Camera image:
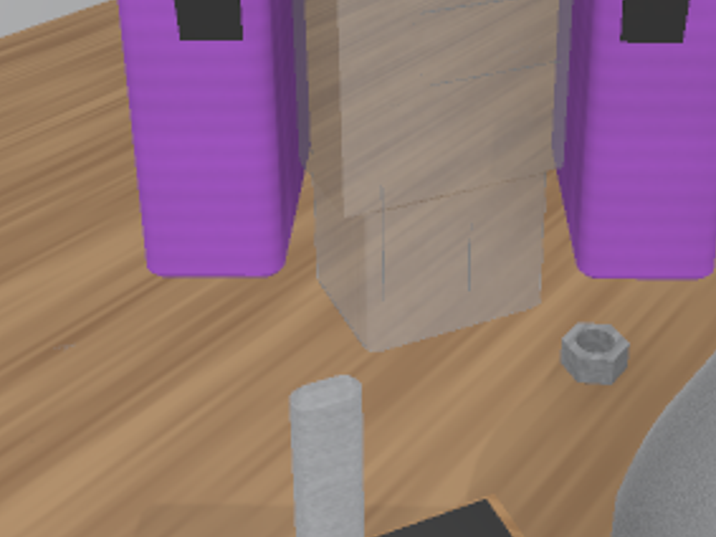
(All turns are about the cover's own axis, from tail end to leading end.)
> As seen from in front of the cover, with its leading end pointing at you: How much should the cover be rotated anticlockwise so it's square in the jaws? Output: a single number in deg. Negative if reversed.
26
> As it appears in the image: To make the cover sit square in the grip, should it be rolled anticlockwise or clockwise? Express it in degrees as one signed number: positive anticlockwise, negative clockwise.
-26
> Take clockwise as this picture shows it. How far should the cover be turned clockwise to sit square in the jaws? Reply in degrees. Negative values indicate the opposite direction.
26
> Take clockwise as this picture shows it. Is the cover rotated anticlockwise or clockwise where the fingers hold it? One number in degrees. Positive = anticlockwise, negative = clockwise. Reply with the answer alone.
26
